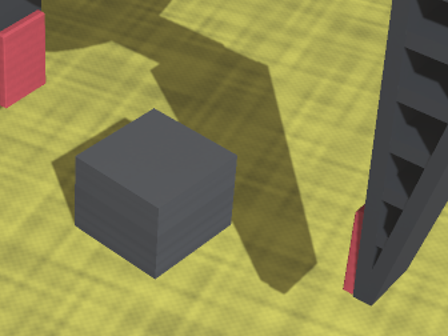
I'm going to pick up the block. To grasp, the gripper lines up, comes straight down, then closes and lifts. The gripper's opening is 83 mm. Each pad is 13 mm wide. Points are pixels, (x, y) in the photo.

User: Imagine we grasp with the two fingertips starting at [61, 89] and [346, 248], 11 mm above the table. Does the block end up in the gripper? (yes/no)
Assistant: yes
